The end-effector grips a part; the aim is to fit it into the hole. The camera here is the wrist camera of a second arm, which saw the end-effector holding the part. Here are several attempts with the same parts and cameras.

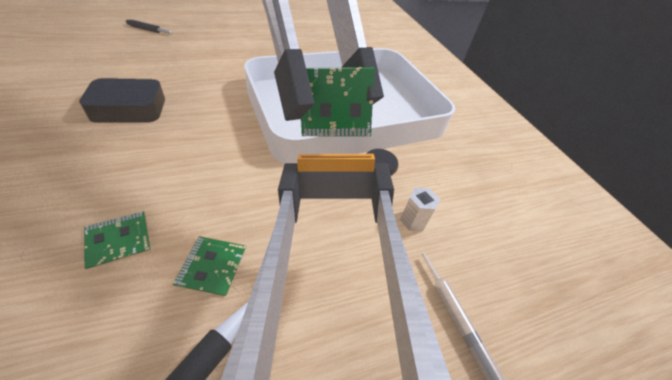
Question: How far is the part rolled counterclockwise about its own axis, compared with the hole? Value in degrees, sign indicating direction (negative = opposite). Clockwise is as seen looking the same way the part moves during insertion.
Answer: 0
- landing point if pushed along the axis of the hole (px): (336, 156)
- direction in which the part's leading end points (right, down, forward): [0.00, 0.87, 0.50]

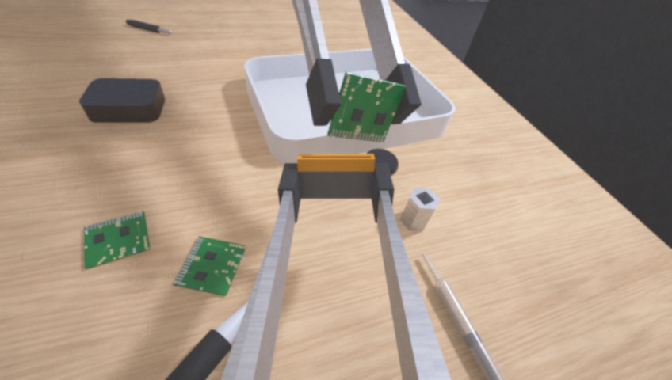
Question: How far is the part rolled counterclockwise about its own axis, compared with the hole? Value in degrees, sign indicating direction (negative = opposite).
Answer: +23
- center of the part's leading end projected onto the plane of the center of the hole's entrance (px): (356, 149)
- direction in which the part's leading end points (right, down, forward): [-0.28, 0.83, 0.49]

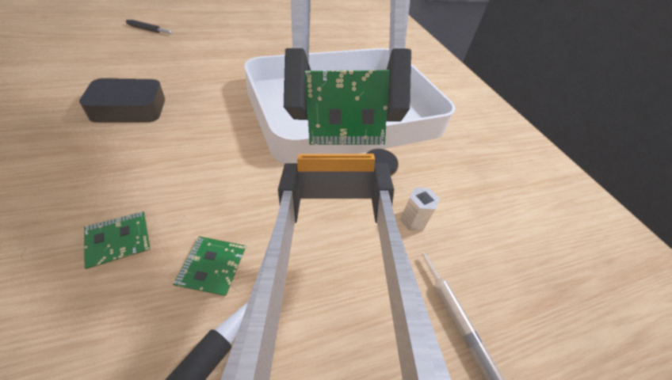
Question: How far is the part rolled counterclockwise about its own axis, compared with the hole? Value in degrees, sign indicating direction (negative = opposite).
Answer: -3
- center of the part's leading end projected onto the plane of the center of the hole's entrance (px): (346, 168)
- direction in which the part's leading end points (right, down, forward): [0.02, 0.87, 0.49]

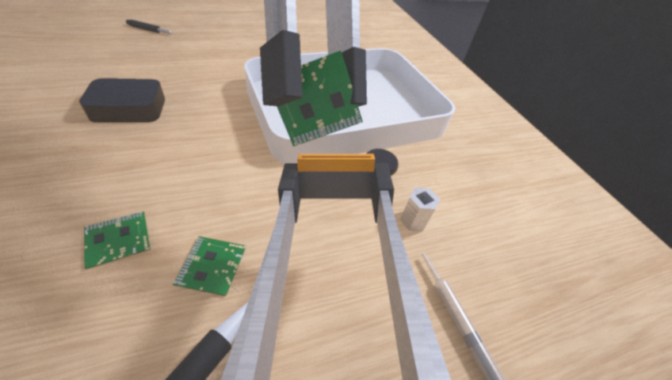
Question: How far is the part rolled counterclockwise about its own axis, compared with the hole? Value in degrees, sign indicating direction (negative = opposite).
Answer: +3
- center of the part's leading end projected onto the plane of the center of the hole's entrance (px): (328, 164)
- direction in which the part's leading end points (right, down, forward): [0.33, 0.86, 0.38]

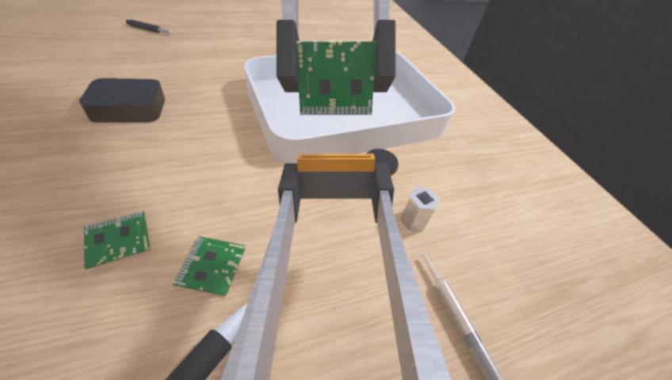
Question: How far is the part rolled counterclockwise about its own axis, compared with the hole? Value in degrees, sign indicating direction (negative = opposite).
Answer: 0
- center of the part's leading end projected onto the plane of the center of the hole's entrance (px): (336, 156)
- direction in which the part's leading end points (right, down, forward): [0.00, 0.86, 0.50]

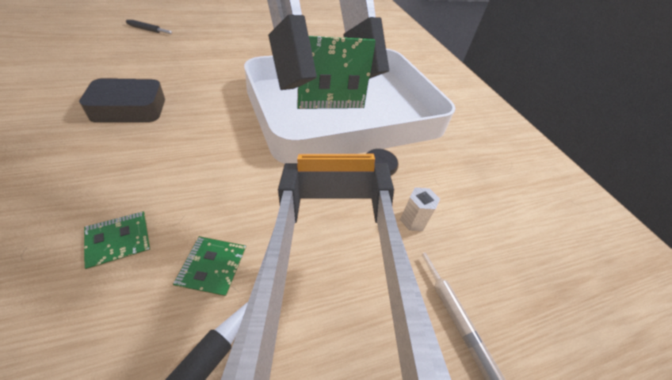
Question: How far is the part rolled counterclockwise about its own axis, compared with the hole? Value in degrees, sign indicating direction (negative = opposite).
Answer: +17
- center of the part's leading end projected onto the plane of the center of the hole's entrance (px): (331, 152)
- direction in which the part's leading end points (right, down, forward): [-0.11, 0.81, 0.58]

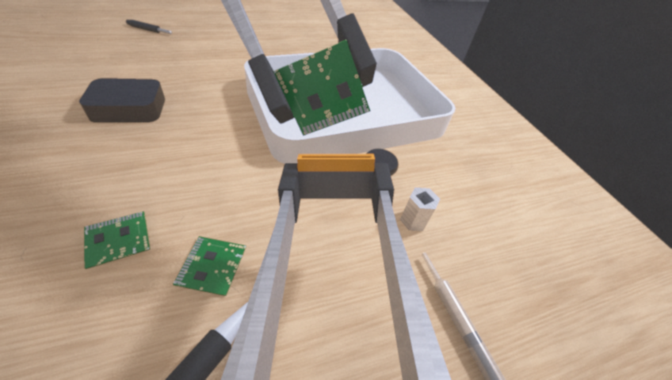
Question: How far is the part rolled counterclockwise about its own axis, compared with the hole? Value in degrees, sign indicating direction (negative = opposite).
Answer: -4
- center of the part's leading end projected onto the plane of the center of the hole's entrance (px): (336, 159)
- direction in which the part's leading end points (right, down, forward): [0.37, 0.81, 0.46]
